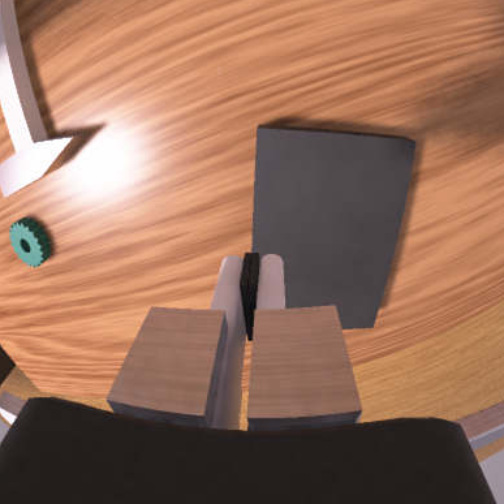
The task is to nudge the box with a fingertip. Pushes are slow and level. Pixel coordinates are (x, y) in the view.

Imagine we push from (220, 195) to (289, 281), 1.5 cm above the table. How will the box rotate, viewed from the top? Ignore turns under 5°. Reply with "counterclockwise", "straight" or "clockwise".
counterclockwise
